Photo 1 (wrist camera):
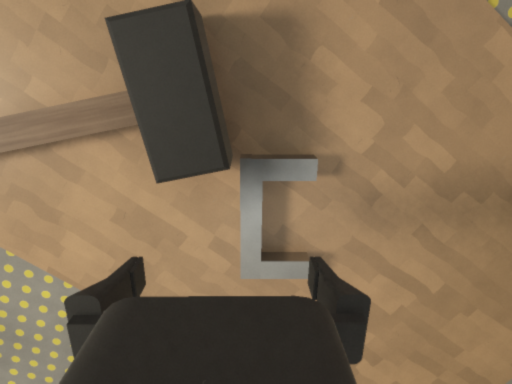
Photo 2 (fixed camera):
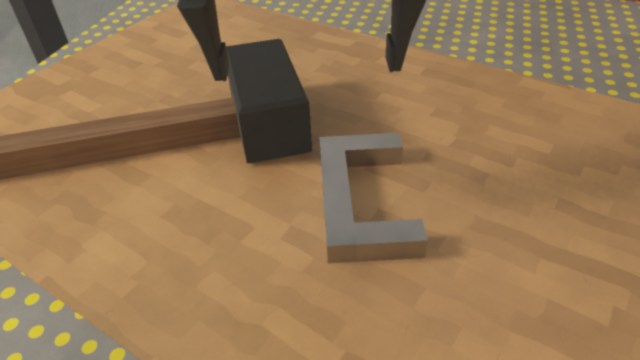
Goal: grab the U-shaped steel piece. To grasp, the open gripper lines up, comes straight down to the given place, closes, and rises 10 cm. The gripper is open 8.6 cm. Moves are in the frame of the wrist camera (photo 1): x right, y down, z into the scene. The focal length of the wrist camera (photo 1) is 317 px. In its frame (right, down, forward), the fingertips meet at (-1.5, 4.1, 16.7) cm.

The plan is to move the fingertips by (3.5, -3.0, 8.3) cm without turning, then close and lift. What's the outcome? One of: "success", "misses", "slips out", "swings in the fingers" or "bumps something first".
success

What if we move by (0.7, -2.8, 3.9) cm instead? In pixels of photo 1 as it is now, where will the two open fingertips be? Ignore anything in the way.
(176, 212) and (309, 213)

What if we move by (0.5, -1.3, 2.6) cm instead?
(168, 238) and (310, 238)

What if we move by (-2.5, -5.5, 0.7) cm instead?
(104, 166) and (261, 167)

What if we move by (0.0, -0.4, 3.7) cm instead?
(164, 249) and (298, 248)
